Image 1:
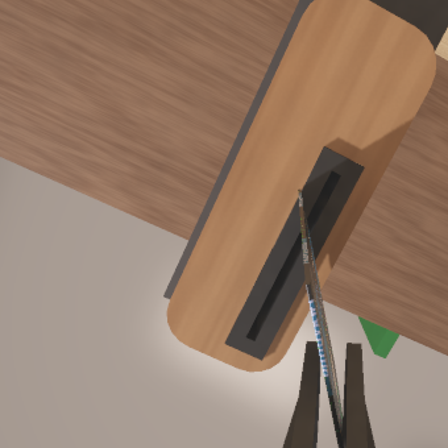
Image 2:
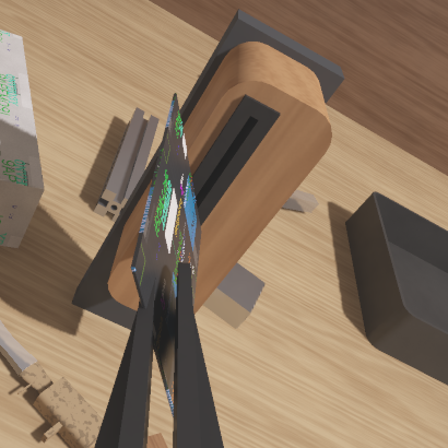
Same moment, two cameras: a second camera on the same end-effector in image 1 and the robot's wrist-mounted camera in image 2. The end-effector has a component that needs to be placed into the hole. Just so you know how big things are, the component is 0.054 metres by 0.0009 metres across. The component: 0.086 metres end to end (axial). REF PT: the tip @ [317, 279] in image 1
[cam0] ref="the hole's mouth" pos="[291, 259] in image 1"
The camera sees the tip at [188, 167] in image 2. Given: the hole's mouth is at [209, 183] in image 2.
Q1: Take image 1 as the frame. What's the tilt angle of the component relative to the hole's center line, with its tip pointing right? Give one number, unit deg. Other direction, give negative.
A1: 0

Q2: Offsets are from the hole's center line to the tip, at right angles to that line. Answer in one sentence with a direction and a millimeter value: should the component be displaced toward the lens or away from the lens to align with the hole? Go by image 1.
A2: It should be displaced 6.4 mm toward the lens.

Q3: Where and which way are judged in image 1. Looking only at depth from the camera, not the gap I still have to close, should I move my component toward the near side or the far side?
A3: Toward the near side.

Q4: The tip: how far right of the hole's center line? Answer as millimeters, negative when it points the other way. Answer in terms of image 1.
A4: 7.0

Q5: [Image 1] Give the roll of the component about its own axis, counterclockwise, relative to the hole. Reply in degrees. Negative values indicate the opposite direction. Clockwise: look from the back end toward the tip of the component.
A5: 38

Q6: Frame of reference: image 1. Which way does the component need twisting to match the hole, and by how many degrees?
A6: Clockwise, 38°

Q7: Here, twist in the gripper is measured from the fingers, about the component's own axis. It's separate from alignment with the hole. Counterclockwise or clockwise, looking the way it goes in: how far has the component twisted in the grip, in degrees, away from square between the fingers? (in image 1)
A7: counterclockwise, 12 degrees

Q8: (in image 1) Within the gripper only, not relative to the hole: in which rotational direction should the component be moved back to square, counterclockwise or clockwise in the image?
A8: Clockwise

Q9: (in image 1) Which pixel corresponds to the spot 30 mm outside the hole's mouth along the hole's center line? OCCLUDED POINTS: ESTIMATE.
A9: [292, 292]

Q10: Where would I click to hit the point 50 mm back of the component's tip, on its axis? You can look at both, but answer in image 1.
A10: [325, 345]

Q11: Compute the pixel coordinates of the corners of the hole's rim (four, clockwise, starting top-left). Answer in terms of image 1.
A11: [331, 170], [341, 175], [254, 341], [245, 337]

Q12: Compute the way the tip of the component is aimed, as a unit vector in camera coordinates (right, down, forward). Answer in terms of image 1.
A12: [-0.02, -0.35, 0.94]

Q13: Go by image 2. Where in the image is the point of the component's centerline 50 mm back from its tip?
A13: [174, 259]

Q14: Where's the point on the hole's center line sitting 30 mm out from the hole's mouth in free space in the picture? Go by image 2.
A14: [205, 235]

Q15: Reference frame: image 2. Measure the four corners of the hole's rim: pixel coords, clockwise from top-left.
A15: [250, 115], [258, 120], [175, 240], [168, 237]

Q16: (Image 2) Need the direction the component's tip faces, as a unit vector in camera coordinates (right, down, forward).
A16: [0.14, -0.60, 0.79]

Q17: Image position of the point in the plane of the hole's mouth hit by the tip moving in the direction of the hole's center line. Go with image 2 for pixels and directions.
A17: [188, 167]

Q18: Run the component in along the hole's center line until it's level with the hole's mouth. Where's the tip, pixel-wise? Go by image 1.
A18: [317, 278]
